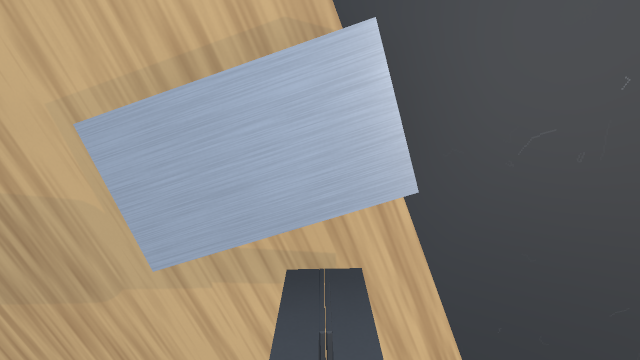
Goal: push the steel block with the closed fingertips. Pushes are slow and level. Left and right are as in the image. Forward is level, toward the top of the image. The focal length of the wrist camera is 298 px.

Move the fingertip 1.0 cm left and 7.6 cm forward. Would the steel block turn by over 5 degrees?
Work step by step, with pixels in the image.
The push goes from (324, 283) to (293, 74).
In the image, it goes mostly up.
The center of mass is at (260, 151).
The push's line passes right of the center of mass.
Pushing up, right of the center of mass, turns it counterclockwise.
Answer: Yes
